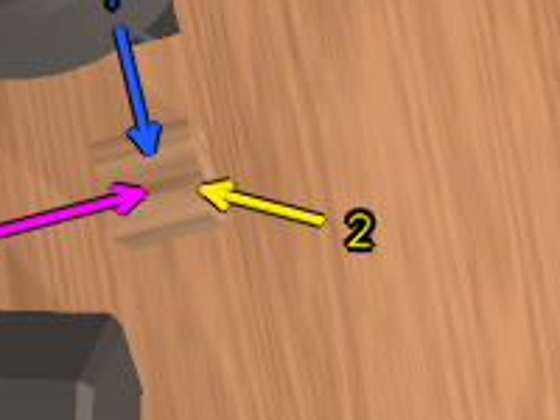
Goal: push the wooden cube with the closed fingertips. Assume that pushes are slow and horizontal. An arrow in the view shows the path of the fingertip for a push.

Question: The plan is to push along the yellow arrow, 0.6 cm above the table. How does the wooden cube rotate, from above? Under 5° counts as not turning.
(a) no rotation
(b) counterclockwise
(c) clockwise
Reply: a
